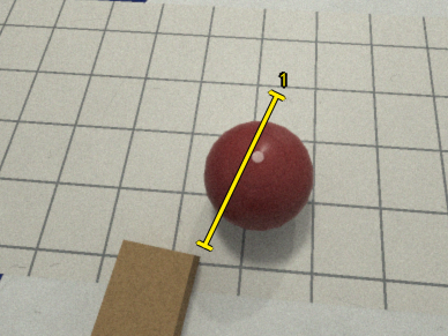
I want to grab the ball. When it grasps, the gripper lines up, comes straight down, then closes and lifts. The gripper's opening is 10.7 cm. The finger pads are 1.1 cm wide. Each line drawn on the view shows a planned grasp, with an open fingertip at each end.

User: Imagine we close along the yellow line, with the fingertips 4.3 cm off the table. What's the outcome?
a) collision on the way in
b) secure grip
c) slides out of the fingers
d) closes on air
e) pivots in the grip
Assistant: b
